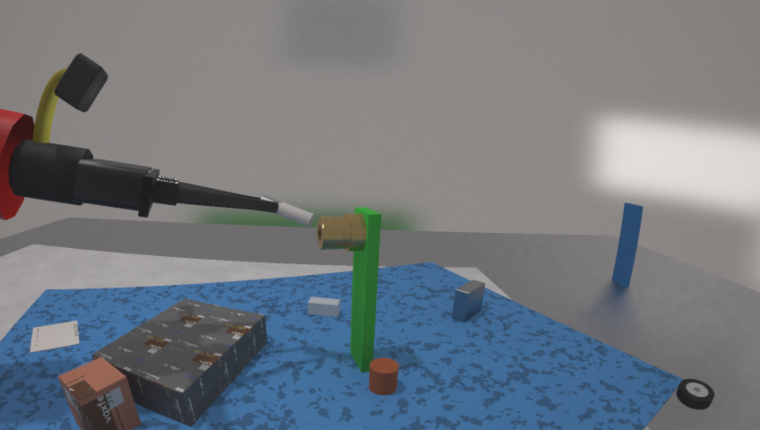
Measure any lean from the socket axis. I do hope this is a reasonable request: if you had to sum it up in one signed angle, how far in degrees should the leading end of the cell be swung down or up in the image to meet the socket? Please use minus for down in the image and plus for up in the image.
+22°
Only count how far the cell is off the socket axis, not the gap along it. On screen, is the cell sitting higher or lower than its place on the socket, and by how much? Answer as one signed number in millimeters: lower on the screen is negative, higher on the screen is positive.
+10 mm
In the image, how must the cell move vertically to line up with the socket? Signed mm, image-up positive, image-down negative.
-10 mm
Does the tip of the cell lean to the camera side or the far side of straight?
It leans to the camera side, by 21°.
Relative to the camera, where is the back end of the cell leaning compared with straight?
Away from the camera
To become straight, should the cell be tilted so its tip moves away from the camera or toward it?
It should be tilted so its tip moves away from the camera.
